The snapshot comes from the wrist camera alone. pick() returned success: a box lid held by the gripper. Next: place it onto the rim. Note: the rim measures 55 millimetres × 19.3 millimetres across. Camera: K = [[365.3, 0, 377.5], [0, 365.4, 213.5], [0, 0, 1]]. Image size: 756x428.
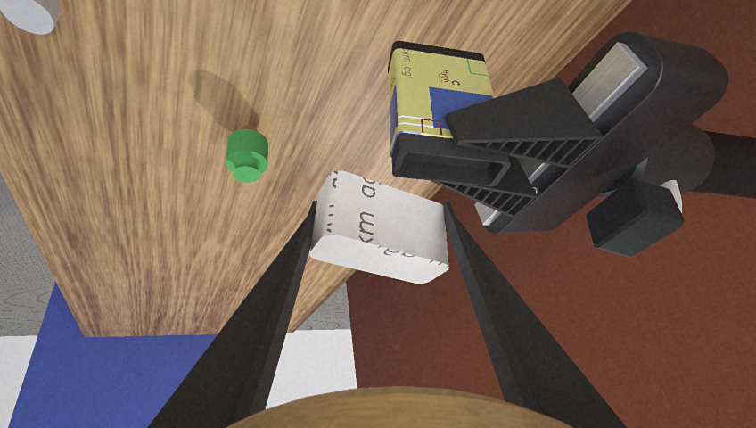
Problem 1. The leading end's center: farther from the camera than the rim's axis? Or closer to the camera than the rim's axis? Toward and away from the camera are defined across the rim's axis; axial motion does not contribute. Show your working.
Leading end at (382, 201), rim at (450, 169)
Gap along the axis ≈ 11.2 mm
Pushed straight on, it lands at (382, 183)
Its miss has a component of 8.0 px farther from the camera
Scale that way ≈ 1.26 px/mm
Offset = 8.0 / 1.26 = 6.3 mm
Answer: farther
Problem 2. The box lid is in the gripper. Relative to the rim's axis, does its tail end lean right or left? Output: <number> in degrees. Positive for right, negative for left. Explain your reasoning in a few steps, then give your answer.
Leading end at (382, 201)
30 mm back along its center line: (381, 255)
If it were straight, that would be at (383, 256)
The difference has a component of 1.9 px left
At about 2.21 px/mm, that's 1.9 / 2.21 = 0.9 mm
Its tail end leans asin(0.9 / 30) = 2° that way, so its leading end points right
Answer: -2
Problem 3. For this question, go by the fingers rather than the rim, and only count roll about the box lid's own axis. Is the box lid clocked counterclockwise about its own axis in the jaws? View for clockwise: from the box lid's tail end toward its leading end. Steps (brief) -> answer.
Across its leading end, its midline runs from (324, 182) to (434, 217)
Square in the fingers, that would run from (320, 199) to (444, 203)
So it's rolled about 26° clockwise
Answer: no
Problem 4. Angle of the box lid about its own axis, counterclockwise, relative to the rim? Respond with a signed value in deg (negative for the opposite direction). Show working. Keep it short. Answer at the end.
Across its leading end, its midline runs from (324, 182) to (434, 217)
Matched to the rim, that would run from (320, 194) to (442, 208)
So it's rolled about 17° clockwise
Answer: -17
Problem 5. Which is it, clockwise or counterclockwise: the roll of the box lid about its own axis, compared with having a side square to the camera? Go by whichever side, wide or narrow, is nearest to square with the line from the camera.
clockwise
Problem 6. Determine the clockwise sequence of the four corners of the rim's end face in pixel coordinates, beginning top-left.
(399, 149), (512, 162), (495, 187), (391, 176)
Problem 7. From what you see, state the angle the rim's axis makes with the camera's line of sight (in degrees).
51°
